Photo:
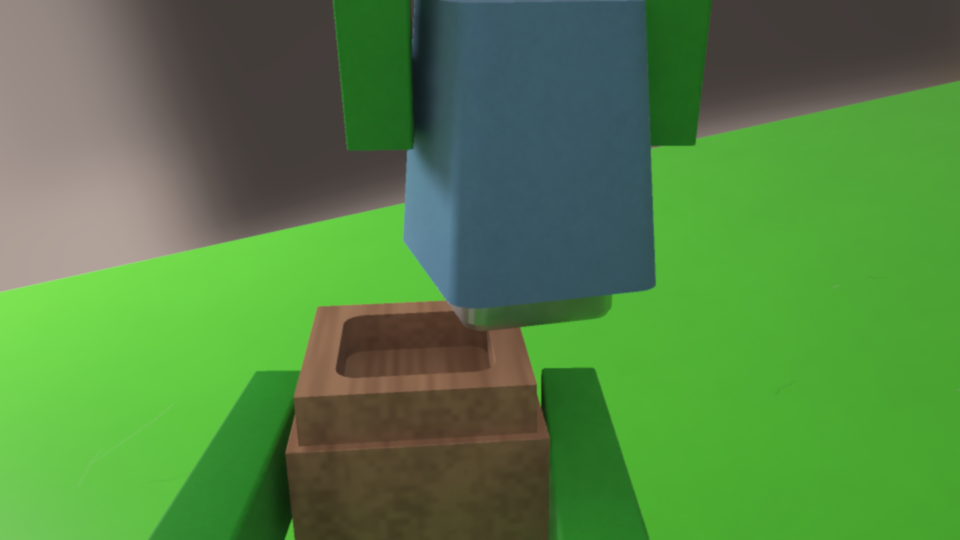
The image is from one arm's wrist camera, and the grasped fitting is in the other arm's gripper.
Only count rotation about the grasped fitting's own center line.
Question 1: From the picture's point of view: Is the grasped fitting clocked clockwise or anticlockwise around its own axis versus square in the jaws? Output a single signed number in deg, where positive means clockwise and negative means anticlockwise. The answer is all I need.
-12.7
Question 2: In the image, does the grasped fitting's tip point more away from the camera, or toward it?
away
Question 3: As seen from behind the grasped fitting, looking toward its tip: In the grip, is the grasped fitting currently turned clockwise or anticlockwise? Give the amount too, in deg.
anticlockwise, 12.7°
